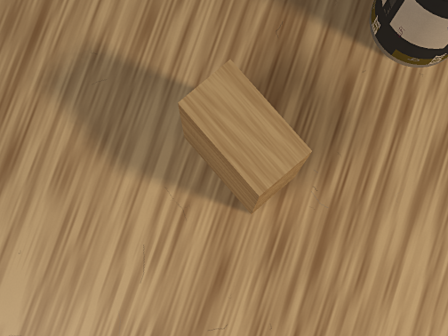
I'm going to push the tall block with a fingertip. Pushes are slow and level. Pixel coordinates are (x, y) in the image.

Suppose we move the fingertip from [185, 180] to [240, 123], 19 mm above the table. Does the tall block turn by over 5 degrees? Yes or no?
Yes
